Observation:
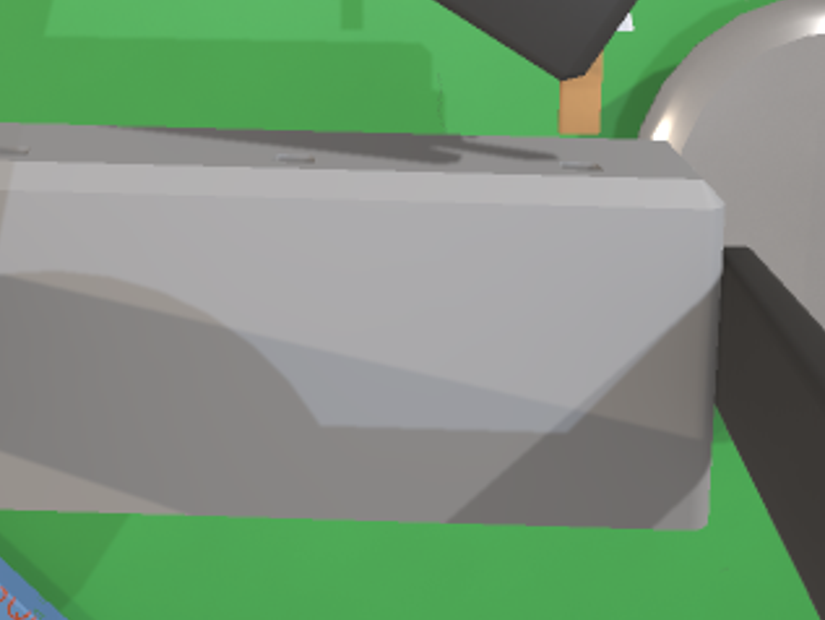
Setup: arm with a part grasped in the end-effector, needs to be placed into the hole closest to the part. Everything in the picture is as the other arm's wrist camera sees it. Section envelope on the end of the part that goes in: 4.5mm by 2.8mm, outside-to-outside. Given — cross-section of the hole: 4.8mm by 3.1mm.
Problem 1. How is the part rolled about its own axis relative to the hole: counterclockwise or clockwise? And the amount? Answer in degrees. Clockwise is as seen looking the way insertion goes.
Hard to tell from this view: somewhere between 23° clockwise and 7° counterclockwise. I'd look again from closer, or from another side.
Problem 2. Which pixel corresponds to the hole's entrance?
(579, 166)
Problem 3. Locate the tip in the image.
(577, 131)
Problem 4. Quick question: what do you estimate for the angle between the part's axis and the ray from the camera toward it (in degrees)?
76°
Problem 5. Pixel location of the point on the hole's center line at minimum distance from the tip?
(581, 134)
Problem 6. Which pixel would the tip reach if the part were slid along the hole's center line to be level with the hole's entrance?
(575, 162)
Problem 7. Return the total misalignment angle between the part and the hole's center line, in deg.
0°
